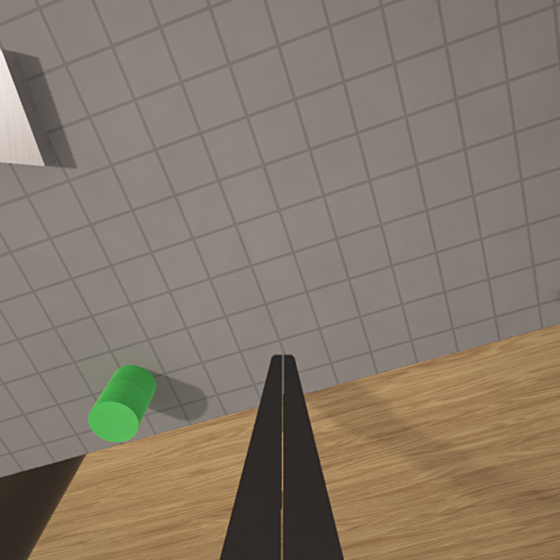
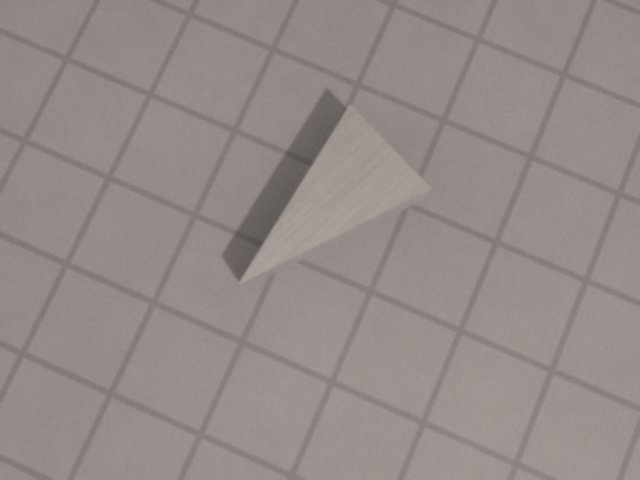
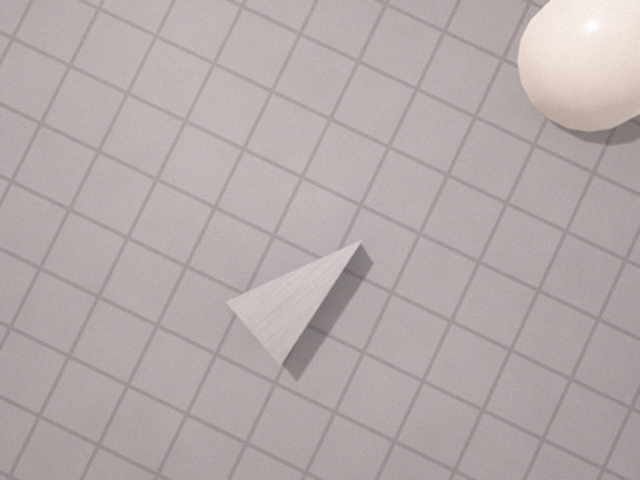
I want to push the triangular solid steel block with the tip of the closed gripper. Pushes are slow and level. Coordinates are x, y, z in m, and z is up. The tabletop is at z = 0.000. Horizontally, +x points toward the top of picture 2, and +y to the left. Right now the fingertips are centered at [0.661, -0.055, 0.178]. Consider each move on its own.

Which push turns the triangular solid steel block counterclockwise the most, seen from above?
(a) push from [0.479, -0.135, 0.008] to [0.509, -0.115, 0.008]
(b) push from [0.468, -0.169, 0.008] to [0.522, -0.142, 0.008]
(b)

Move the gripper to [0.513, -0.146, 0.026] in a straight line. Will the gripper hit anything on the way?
No.

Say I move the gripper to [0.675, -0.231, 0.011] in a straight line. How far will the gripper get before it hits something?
About 0.208 m
